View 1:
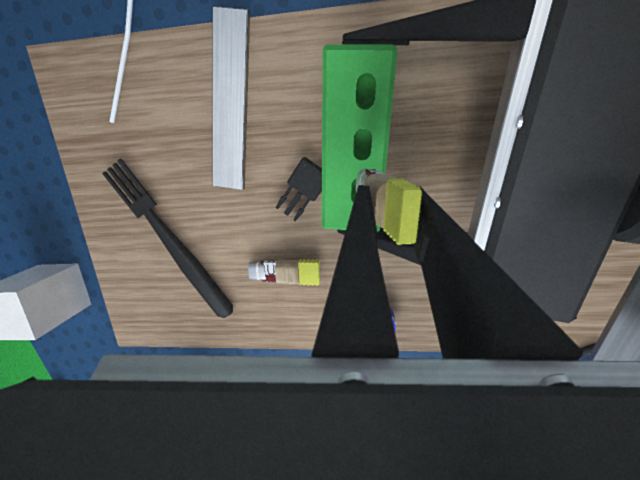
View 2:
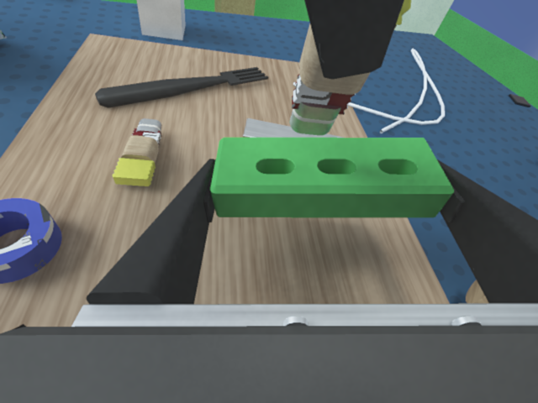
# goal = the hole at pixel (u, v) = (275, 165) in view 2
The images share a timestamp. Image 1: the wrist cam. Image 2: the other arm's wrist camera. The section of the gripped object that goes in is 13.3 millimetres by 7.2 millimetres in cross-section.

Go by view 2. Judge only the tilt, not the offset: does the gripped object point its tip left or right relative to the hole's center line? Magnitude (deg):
9° left
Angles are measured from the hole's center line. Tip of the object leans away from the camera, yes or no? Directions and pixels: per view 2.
Yes
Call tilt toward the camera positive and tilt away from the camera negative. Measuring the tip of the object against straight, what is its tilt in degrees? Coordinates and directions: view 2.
-17°
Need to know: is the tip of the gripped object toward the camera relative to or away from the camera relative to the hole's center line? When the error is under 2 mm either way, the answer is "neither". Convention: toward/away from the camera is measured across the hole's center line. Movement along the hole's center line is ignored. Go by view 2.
neither
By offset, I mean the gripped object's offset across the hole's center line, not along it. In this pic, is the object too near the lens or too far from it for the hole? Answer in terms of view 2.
Too near
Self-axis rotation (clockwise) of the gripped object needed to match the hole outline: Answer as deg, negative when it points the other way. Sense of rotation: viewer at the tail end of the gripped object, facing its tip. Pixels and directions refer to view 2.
0
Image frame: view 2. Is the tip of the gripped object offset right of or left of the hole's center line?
right
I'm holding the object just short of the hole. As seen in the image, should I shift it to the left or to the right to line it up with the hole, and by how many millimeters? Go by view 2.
To the left, 10.7 mm
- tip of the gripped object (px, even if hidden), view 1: (363, 183)
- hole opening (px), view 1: (359, 191)
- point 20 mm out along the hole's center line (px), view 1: (357, 206)
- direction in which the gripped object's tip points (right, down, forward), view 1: [-0.17, -0.36, 0.92]
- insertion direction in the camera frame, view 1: [0.14, -0.48, 0.87]
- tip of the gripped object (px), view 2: (309, 125)
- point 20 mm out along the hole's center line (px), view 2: (276, 119)
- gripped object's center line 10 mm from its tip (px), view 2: (318, 103)
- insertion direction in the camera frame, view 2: [-0.01, 0.64, 0.76]
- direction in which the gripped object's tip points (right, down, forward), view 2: [-0.14, 0.38, 0.91]
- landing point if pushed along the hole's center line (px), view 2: (304, 169)
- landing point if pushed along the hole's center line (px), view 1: (365, 171)
